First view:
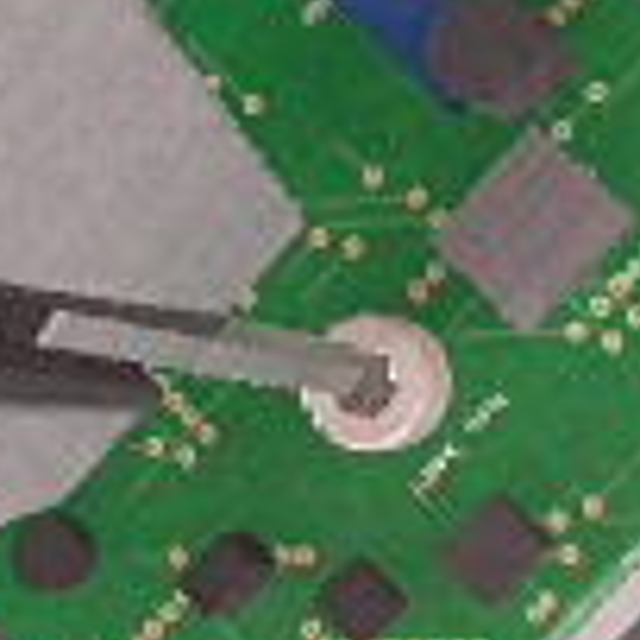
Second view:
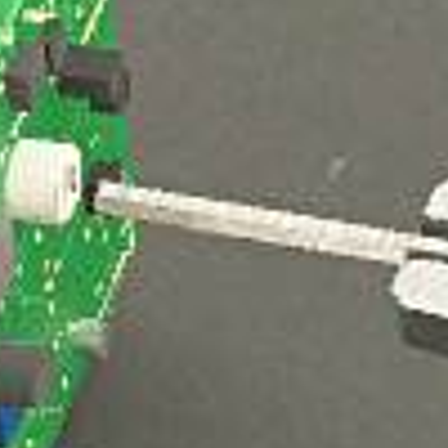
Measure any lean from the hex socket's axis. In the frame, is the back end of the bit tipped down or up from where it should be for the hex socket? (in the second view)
down
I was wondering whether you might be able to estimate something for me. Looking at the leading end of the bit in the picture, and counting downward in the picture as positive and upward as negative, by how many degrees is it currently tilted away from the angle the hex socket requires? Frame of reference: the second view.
-2°
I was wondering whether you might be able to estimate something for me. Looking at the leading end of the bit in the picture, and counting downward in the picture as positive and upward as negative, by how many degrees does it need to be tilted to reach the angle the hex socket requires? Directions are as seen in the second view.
+2°
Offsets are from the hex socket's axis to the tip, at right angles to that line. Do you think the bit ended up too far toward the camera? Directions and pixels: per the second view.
No
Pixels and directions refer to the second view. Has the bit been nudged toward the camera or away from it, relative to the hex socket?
Away from it
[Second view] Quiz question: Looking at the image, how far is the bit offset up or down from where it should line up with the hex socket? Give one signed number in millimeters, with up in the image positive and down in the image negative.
-0.8 mm
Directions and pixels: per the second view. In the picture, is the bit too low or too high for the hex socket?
It's too low in the picture.
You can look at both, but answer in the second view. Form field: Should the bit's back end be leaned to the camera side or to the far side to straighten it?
The back end should be leaned 2° to the far side.
